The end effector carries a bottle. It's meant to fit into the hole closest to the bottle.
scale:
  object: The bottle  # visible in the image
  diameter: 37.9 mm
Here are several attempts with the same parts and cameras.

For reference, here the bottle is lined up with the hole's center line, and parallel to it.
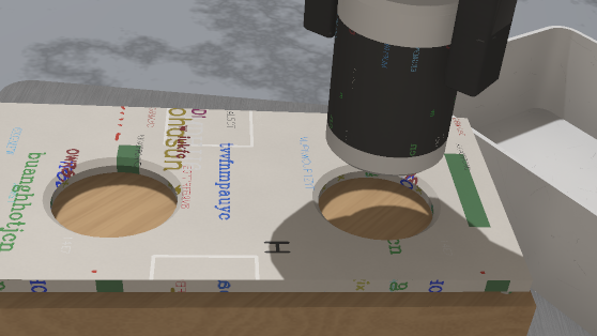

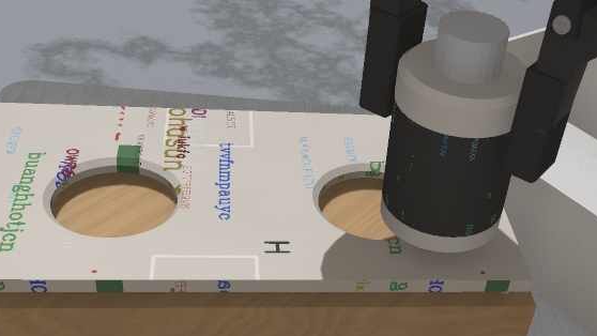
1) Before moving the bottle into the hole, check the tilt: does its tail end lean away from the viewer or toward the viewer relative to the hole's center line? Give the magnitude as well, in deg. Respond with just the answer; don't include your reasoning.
2° toward

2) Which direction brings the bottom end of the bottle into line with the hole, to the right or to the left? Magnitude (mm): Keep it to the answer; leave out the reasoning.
20.9 mm left

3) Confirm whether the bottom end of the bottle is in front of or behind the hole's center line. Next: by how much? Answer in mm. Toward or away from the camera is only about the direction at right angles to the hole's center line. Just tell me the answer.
10.3 mm in front
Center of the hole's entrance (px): (376, 199)
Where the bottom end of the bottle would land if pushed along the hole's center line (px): (436, 228)
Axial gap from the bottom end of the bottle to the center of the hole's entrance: 4.4 mm

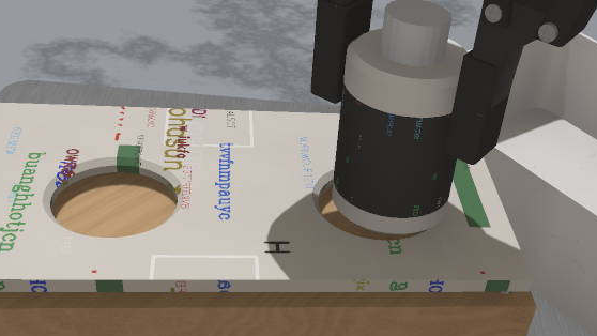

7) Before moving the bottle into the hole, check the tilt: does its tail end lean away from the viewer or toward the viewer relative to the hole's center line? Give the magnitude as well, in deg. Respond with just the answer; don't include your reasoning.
2° away

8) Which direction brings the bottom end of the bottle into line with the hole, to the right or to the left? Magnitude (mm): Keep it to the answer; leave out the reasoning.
4.1 mm left

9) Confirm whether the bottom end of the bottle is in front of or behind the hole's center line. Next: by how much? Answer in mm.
2.4 mm in front
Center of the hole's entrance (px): (376, 199)
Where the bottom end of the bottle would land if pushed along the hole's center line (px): (388, 205)
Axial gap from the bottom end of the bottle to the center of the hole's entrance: 0.6 mm

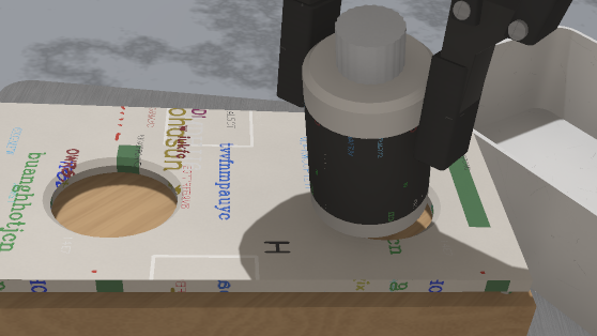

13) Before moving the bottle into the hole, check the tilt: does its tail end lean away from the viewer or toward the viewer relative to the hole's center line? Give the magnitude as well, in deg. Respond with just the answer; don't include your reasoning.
11° toward

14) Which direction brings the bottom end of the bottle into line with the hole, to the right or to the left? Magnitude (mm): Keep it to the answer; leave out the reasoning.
2.5 mm right

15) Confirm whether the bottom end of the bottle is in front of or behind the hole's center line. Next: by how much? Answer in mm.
5.0 mm in front
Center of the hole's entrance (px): (376, 199)
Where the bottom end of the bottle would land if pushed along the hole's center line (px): (368, 207)
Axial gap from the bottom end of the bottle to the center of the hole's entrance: 3.7 mm

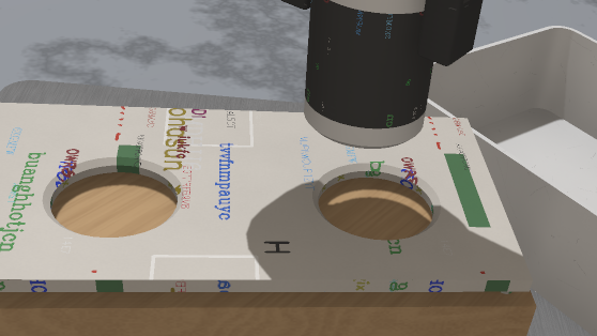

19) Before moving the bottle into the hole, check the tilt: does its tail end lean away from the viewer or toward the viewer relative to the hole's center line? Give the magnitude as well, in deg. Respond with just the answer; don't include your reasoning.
2° away

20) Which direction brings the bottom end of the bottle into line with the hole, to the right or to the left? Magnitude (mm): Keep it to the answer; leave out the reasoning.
7.8 mm right

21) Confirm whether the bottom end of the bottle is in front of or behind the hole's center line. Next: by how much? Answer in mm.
4.5 mm behind
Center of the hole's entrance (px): (376, 199)
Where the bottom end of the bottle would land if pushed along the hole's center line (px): (354, 188)
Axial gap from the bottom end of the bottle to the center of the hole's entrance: 26.2 mm

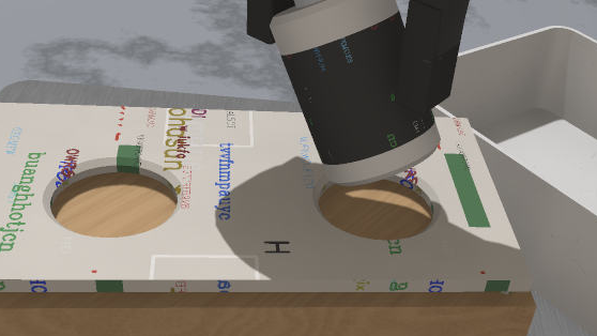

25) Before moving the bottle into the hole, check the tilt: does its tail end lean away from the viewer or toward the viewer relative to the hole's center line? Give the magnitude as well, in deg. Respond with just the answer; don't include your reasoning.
17° away

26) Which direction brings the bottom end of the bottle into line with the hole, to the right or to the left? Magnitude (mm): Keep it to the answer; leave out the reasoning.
1.1 mm left

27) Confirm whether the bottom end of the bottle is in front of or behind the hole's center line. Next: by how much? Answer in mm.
2.0 mm in front
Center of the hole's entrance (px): (376, 199)
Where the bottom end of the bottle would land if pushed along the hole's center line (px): (379, 203)
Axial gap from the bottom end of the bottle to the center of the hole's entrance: 15.9 mm

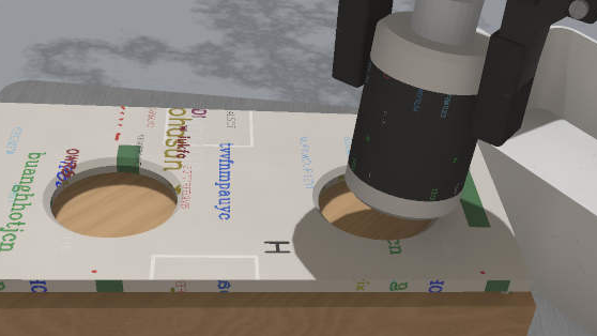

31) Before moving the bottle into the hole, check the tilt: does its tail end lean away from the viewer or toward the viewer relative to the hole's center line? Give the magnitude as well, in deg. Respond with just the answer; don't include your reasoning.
7° away

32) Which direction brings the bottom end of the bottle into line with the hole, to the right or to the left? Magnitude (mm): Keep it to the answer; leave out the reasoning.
7.4 mm left

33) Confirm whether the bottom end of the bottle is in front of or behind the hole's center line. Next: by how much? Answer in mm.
2.6 mm in front
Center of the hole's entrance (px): (376, 199)
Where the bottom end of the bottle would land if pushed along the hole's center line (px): (398, 207)
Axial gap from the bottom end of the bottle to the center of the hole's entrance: 6.3 mm
